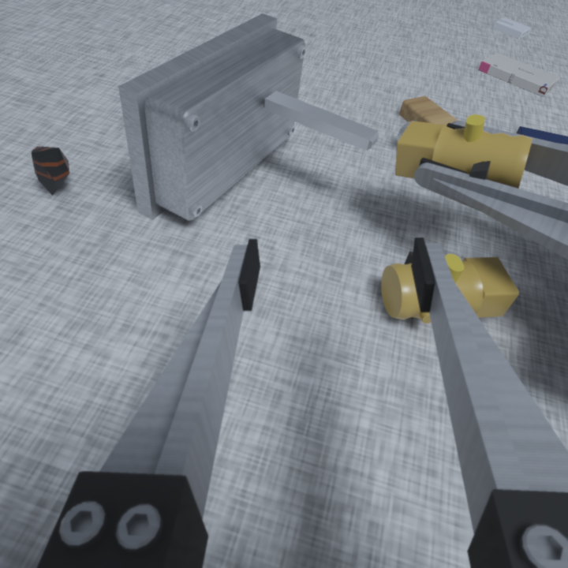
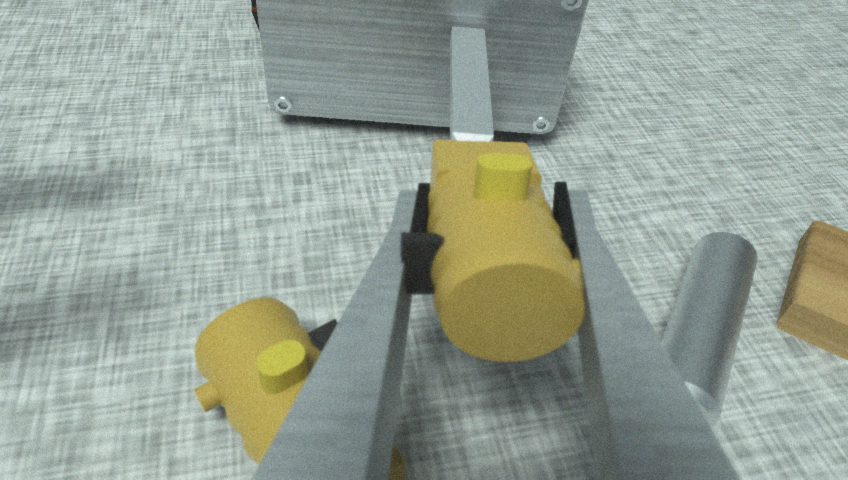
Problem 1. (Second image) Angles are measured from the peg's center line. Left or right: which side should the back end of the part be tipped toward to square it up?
Left

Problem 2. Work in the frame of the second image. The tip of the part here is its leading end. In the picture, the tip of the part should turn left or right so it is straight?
right

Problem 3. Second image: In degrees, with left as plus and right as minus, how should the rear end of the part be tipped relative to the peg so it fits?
+5°

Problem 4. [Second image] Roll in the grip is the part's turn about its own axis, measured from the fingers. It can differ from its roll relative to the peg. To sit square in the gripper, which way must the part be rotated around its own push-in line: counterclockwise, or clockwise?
It must be rotated counterclockwise, by 6 degrees.

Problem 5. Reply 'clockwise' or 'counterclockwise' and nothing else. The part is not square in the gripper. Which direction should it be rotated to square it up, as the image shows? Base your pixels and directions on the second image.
counterclockwise

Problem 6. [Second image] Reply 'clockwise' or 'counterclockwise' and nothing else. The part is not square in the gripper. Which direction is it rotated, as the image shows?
clockwise

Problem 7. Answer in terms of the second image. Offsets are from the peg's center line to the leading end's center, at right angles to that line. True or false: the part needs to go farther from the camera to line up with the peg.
True

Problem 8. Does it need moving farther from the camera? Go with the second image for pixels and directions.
Yes.

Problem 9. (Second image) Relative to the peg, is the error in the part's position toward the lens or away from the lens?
Toward the lens

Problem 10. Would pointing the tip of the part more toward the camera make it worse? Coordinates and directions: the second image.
No

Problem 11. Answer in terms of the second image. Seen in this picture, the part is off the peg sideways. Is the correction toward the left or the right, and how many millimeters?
Toward the left, 0.9 mm

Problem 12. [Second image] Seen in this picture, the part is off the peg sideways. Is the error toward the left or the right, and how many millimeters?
Toward the right, 0.9 mm
